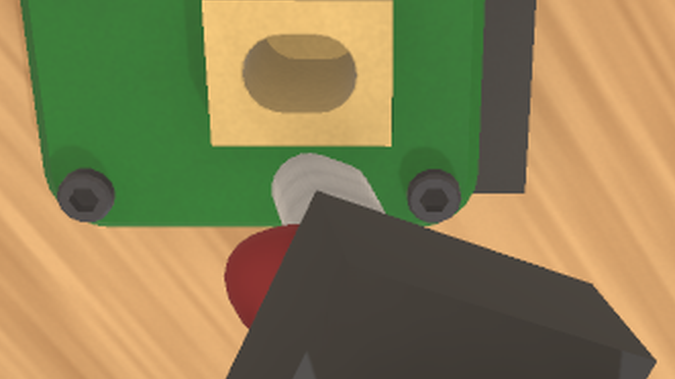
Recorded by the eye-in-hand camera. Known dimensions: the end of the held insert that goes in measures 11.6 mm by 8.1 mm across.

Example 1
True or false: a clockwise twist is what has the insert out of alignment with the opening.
True

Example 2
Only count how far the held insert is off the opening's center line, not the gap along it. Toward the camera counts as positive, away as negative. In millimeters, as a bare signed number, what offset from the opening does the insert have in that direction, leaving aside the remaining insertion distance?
-11.9

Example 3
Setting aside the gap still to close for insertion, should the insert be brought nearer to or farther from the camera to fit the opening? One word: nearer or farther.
nearer

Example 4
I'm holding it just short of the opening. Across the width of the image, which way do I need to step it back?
To the left.

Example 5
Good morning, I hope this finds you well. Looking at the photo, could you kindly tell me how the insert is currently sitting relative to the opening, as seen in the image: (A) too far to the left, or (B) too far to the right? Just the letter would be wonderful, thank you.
B

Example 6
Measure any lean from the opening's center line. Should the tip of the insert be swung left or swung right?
It should be swung right.

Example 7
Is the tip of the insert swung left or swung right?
It's swung left.
